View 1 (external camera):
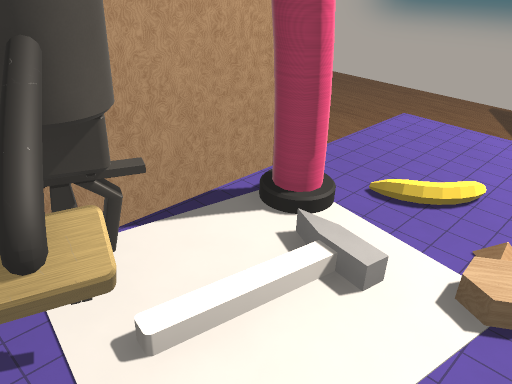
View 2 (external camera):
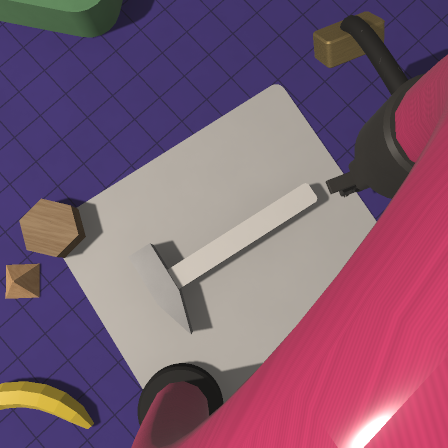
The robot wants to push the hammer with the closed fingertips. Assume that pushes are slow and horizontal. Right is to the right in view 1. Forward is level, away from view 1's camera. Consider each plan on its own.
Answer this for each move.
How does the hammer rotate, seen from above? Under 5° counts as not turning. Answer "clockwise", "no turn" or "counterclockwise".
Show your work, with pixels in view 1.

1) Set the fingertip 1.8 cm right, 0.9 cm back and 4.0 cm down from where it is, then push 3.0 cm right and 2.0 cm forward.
Center of mass: (332, 253)
Path: (110, 351) to (159, 331)
The line of the push goes through the center of mass.
That leaves almost no lever to turn it.
Answer: no turn

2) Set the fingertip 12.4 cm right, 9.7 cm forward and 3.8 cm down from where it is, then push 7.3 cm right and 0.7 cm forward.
Center of mass: (332, 253)
Path: (263, 261) to (342, 259)
Looking along the push, its line passes 0.1 cm right of the center of mass.
The fingertip meets that side 60° from head-on, so it slides along it, and the force ends up right of the center of mass.
That turns it counterclockwise.
Answer: counterclockwise

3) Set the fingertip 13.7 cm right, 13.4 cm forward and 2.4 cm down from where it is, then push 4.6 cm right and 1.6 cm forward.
Center of mass: (332, 253)
Path: (276, 226) to (322, 219)
Looking along the push, its line passes 4.5 cm left of the center of mass.
Pushing on the left turns it clockwise.
Answer: clockwise

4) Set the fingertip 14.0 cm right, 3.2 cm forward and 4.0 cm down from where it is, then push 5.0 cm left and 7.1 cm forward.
Center of mass: (332, 253)
Path: (284, 314) to (225, 257)
Looking along the push, its line passes 8.0 cm left of the center of mass.
Pushing on the left turns it clockwise.
Answer: clockwise

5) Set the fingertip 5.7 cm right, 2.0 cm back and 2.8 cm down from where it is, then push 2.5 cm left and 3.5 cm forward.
Center of mass: (332, 253)
Path: (163, 352) to (138, 313)
Looking along the push, its line passes 17.8 cm left of the center of mass.
Pushing on the left turns it clockwise.
Answer: clockwise

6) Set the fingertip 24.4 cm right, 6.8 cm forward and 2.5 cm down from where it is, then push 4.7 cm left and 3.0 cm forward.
Center of mass: (332, 253)
Path: (407, 273) to (345, 251)
Looking along the push, its line passes 0.1 cm right of the center of mass.
That leaves almost no lever to turn it.
Answer: no turn

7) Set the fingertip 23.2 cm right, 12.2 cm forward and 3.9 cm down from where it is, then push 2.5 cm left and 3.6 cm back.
Center of mass: (332, 253)
Path: (375, 249) to (356, 271)
Looking along the push, its line passes 2.7 cm left of the center of mass.
Pushing on the left turns it clockwise.
Answer: clockwise

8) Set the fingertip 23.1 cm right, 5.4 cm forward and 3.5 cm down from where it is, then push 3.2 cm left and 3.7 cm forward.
Center of mass: (332, 253)
Path: (394, 293) to (347, 264)
Looking along the push, its line passes 0.2 cm right of the center of mass.
That leaves almost no lever to turn it.
Answer: no turn
